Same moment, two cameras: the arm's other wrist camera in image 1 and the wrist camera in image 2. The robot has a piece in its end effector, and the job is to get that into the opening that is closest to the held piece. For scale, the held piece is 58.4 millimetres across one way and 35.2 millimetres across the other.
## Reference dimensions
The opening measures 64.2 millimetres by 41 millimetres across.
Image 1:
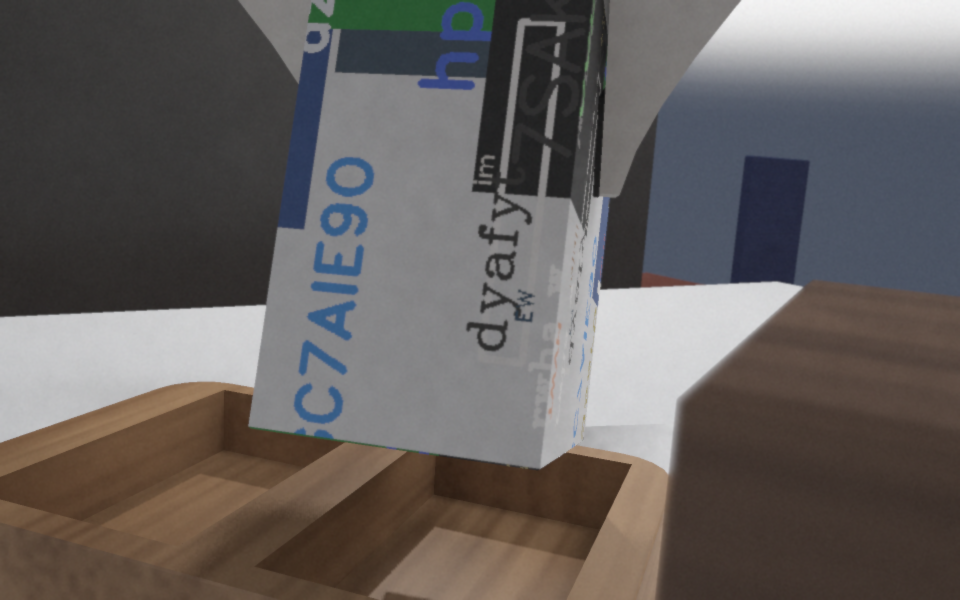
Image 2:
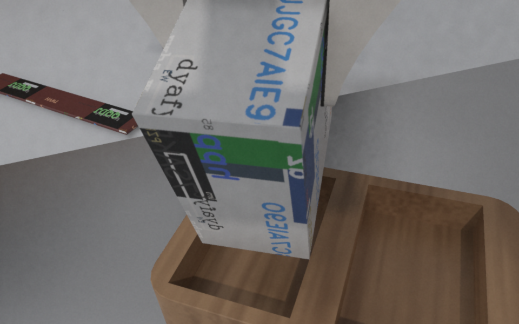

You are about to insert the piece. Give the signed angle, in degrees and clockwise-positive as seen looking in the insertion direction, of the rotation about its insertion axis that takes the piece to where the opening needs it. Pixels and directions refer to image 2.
+6°
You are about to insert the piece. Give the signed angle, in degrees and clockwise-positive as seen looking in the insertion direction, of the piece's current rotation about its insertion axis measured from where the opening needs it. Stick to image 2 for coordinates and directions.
-6°
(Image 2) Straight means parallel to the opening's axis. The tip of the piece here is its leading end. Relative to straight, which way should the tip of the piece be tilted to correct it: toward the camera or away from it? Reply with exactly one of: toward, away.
toward
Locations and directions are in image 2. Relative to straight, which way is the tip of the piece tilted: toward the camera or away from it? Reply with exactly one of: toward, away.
away
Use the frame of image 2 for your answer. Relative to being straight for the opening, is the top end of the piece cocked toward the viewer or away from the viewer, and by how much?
Toward the viewer, 15°
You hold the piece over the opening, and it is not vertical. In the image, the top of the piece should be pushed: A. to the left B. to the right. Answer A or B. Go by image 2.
B
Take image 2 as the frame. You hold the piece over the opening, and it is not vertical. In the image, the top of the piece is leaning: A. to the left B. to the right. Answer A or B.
A
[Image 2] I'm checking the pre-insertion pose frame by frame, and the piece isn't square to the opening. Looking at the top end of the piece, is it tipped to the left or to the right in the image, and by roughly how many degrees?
To the left, about 4°
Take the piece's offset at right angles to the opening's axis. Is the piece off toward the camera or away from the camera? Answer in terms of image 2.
away from the camera
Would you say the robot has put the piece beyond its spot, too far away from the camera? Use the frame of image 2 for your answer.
Yes
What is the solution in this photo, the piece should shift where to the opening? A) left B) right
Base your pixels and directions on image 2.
A
